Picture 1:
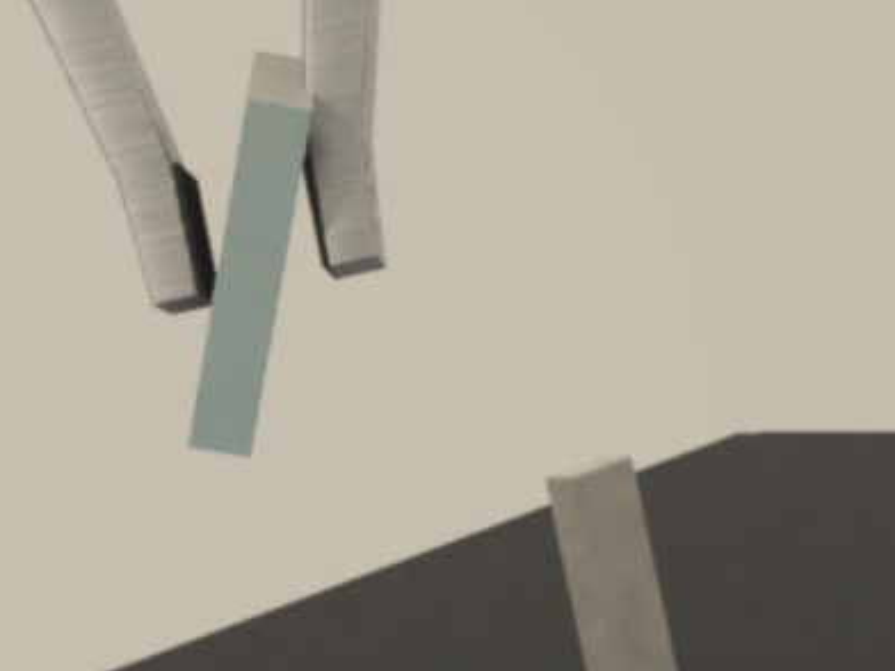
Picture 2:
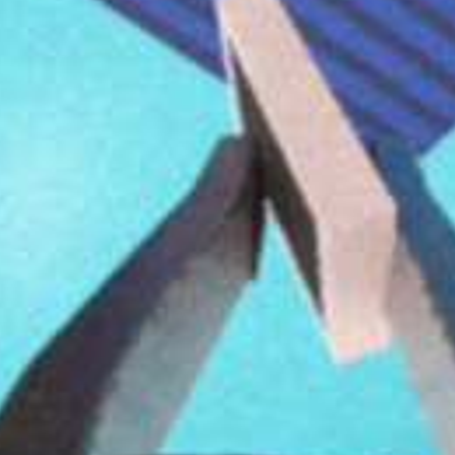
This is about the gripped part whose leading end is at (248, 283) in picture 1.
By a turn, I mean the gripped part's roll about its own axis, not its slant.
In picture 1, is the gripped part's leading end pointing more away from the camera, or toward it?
toward

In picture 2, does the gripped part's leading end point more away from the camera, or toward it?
away

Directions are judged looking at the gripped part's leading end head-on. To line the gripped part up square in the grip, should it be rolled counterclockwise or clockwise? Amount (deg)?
23° counterclockwise
